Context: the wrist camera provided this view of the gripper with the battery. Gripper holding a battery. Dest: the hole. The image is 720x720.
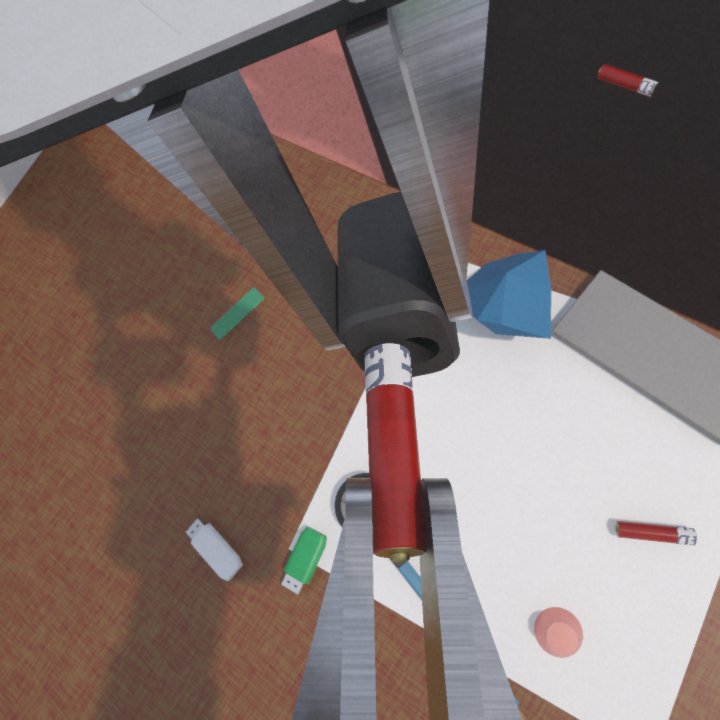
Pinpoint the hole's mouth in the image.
(416, 350)

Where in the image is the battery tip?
(387, 354)

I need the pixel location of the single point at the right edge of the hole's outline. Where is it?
(439, 348)

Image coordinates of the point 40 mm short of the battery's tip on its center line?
(398, 531)

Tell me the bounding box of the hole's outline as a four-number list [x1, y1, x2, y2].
[392, 337, 439, 363]

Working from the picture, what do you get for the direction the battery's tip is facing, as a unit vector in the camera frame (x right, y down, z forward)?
[-0.02, -0.86, 0.51]

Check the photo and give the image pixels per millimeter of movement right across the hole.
4.3

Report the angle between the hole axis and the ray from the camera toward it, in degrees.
56 degrees

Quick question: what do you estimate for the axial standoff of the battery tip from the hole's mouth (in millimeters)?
1.8 mm

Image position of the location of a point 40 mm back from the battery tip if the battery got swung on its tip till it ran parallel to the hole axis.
(398, 529)

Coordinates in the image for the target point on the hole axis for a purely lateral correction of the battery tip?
(416, 357)

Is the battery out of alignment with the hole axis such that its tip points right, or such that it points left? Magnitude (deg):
0 degrees

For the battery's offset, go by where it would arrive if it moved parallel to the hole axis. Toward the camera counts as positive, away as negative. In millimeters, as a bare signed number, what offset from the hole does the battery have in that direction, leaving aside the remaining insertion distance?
2.2

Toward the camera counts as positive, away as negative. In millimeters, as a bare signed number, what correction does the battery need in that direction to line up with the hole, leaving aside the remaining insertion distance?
-2.2

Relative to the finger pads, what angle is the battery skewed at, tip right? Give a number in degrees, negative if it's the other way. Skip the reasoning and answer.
-1

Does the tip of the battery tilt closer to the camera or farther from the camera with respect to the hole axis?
Closer
